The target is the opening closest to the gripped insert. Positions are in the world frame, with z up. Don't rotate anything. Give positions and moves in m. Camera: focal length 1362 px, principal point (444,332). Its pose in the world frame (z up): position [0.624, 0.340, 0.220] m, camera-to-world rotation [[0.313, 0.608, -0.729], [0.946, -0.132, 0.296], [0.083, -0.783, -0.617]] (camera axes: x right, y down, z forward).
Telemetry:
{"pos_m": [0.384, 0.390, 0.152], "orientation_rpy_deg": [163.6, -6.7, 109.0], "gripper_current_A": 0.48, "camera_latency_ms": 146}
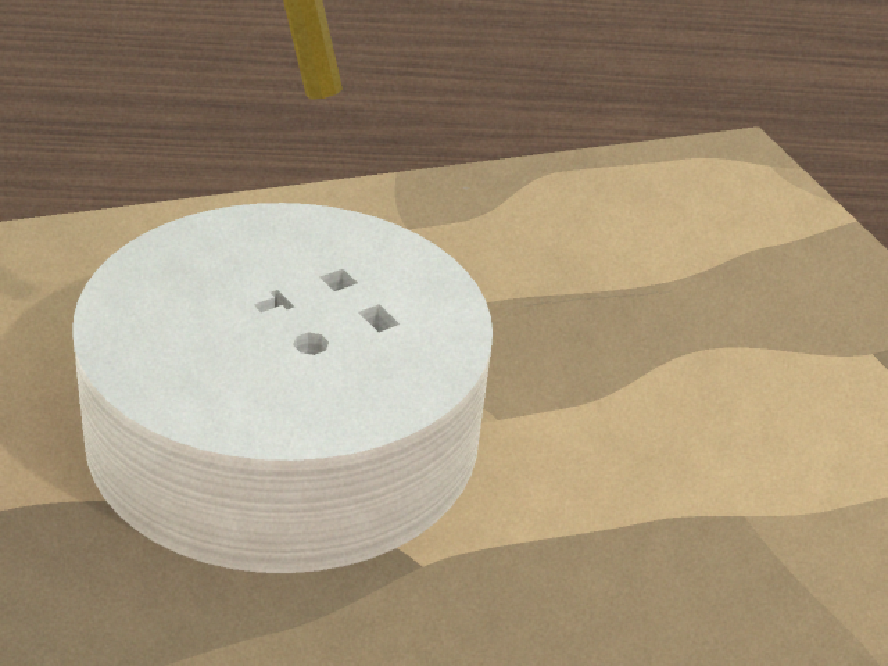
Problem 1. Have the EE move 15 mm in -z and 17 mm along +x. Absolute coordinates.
[0.401, 0.390, 0.137]
